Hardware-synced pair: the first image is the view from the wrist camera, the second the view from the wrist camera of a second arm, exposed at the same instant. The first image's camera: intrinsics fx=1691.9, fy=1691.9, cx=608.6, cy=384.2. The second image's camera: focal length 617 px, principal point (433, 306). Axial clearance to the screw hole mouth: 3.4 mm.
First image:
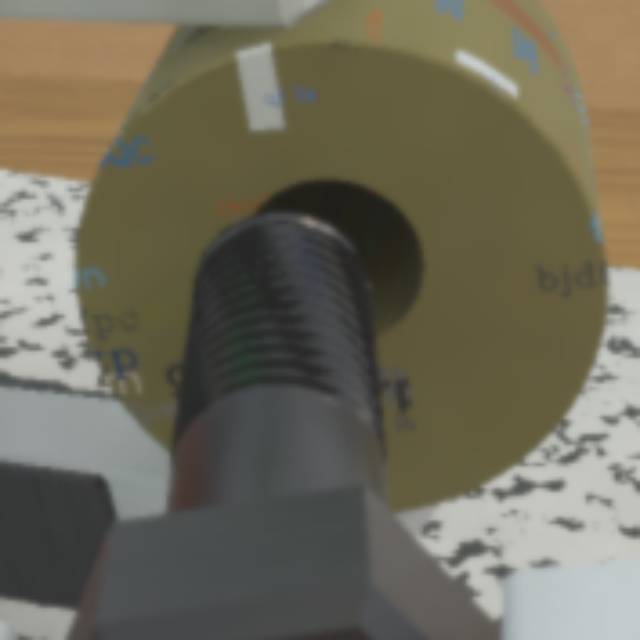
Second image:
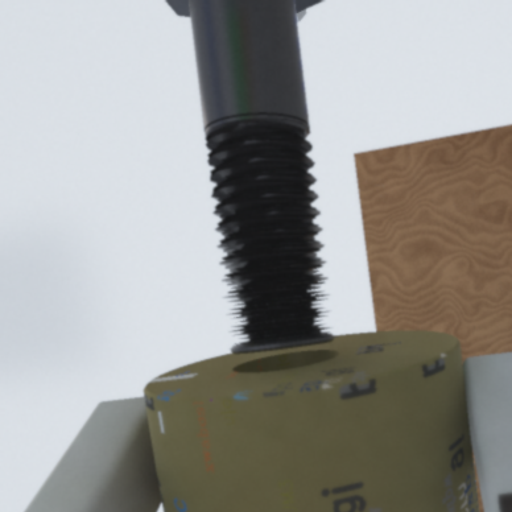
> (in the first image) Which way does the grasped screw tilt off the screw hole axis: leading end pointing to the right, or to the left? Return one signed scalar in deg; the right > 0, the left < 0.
-5.4
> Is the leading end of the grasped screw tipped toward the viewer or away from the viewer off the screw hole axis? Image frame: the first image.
away
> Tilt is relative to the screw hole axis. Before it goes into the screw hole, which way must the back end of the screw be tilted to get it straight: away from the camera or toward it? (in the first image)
The back end must be tilted 2.1° away from the camera.
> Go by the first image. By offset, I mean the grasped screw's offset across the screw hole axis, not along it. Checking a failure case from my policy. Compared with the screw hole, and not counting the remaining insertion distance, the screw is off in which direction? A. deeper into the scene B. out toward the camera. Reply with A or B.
A
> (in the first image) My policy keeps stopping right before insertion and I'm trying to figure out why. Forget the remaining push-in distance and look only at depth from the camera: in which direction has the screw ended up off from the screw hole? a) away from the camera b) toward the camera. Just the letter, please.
a
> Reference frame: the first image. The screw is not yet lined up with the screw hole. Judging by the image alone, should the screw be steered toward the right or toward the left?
Toward the right
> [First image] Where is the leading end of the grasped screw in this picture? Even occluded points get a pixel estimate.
(282, 290)
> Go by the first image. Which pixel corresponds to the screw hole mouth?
(331, 264)
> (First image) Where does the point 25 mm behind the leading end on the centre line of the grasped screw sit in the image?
(281, 396)
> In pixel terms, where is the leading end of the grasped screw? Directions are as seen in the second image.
(284, 347)
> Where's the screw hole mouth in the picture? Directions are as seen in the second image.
(287, 360)
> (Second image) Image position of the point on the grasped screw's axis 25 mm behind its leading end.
(268, 216)
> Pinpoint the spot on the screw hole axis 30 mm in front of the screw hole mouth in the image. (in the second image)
(265, 208)
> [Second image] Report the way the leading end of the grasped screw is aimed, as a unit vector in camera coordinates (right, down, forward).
[0.12, 0.99, 0.00]
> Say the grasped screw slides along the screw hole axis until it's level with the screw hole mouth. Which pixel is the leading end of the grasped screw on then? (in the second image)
(286, 365)
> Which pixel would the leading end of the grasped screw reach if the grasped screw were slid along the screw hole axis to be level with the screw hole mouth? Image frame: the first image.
(286, 277)
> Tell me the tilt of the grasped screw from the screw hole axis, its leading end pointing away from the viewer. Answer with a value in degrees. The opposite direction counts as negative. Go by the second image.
-5.7
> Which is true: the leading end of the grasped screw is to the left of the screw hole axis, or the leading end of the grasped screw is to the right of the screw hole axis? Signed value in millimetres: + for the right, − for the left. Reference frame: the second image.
0
